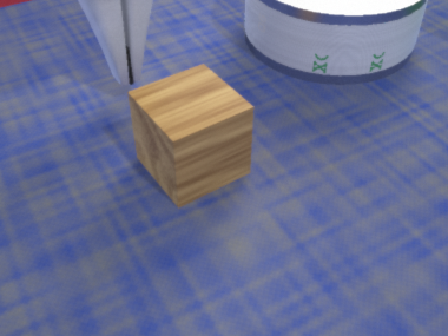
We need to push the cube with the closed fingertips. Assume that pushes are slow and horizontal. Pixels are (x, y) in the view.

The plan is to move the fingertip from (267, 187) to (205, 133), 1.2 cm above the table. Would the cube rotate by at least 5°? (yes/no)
yes
